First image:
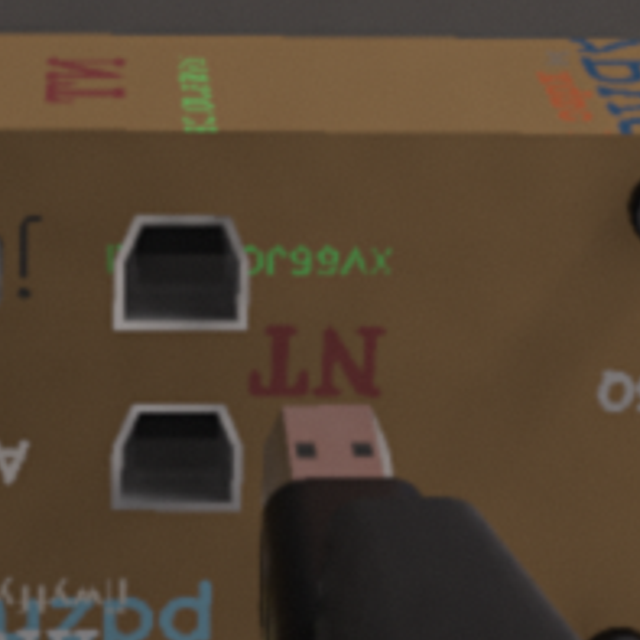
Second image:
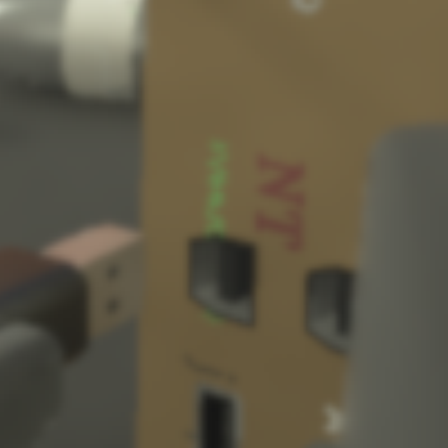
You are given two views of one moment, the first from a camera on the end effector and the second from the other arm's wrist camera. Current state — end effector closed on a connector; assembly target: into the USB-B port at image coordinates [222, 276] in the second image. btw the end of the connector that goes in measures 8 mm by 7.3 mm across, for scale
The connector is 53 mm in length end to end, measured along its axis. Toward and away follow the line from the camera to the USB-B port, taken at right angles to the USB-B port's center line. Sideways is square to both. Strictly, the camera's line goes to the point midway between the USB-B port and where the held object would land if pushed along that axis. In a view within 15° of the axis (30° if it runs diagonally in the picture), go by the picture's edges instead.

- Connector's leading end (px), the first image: (324, 452)
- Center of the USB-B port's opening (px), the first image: (181, 273)
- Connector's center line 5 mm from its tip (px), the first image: (331, 494)
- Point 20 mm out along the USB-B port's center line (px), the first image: (191, 402)
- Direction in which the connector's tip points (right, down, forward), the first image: [-0.03, -0.44, 0.90]
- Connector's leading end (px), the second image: (115, 264)
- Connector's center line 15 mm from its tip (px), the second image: (23, 310)
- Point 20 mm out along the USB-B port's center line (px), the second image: (109, 332)
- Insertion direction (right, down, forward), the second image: [0.58, -0.21, 0.79]
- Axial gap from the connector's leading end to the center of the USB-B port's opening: 22 mm
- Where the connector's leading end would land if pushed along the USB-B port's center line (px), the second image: (242, 207)
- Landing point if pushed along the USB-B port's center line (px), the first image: (297, 303)
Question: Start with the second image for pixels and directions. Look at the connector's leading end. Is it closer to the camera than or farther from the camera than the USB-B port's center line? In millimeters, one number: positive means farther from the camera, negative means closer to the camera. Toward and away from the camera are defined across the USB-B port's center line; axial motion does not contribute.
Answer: -7
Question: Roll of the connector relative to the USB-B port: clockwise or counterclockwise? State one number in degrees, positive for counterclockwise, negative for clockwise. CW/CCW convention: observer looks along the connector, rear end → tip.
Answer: 1
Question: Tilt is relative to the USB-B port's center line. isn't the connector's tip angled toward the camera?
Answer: no
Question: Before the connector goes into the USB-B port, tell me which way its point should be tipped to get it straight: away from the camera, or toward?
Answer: Toward
